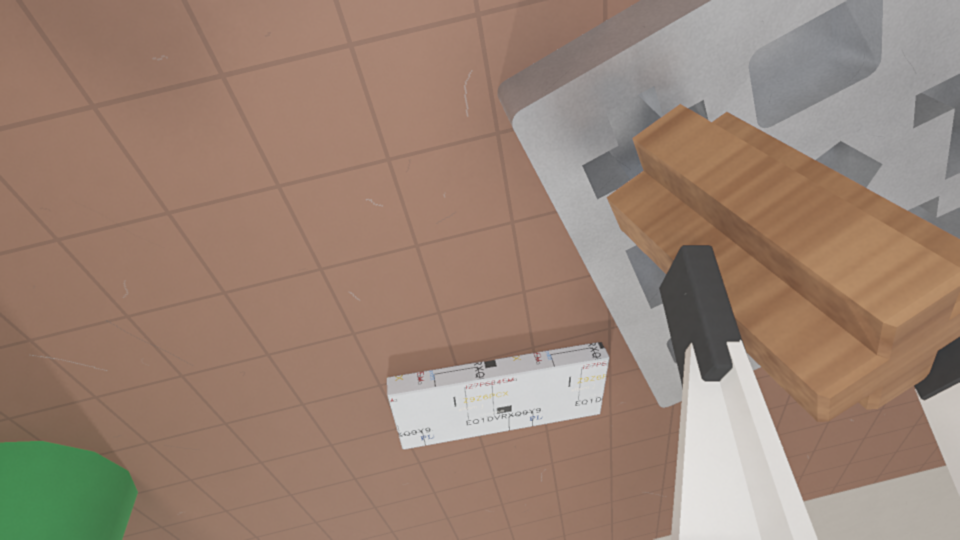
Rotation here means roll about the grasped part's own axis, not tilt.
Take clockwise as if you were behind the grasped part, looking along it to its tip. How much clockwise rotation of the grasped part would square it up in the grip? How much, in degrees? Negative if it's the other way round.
29
